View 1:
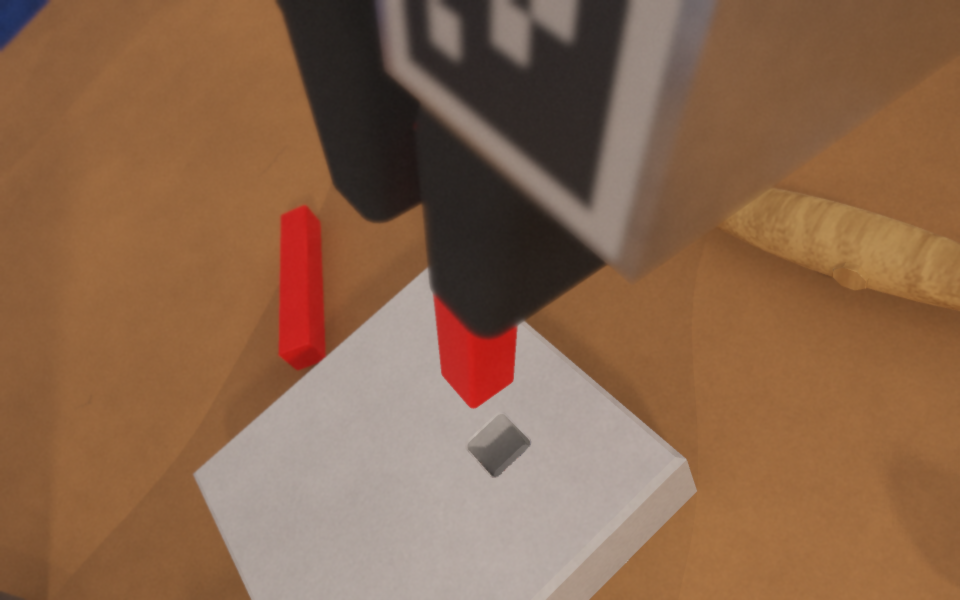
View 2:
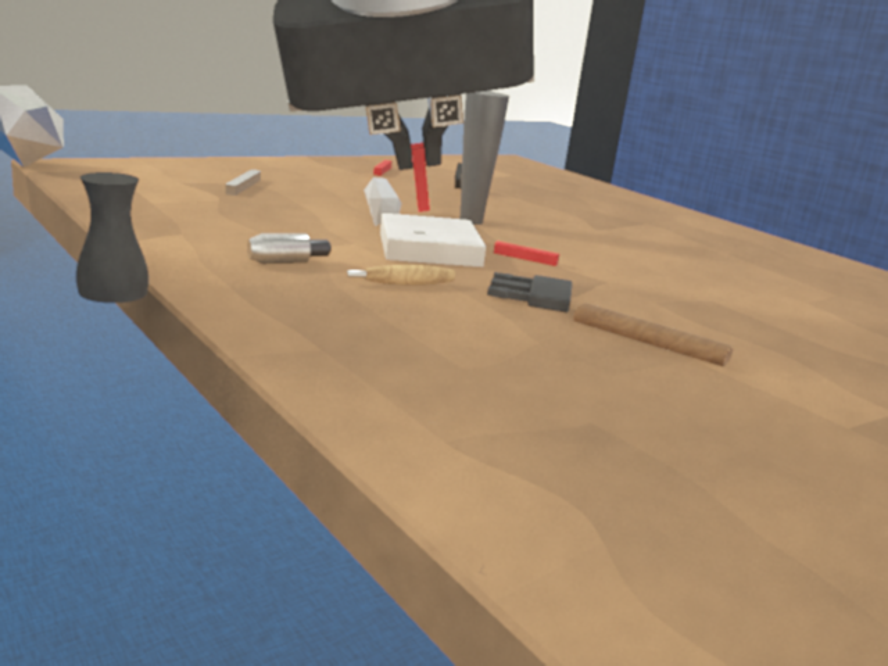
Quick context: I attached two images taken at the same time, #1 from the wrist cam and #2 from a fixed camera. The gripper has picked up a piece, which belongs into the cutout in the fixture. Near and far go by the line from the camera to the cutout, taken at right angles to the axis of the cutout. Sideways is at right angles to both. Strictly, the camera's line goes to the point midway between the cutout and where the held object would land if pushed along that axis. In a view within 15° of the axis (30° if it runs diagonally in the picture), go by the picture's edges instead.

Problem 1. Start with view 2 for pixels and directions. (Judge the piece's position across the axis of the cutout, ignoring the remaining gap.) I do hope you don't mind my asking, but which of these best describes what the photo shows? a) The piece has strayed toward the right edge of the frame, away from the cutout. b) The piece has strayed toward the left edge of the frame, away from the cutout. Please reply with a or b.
a

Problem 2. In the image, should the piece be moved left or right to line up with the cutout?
Left

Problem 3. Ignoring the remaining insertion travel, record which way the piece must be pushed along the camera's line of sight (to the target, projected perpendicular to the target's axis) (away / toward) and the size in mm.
Away, 3.6 mm

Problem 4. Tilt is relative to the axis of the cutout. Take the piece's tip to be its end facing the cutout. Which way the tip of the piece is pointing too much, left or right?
It points too much to the right.

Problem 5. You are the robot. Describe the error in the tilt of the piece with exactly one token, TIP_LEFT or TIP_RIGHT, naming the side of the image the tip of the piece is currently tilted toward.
TIP_RIGHT

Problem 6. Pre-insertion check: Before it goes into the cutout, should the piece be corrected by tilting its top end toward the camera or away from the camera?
Its top end should be tilted 17° away from the camera.

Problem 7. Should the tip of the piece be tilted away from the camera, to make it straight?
No

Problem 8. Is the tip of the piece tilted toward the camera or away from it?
away
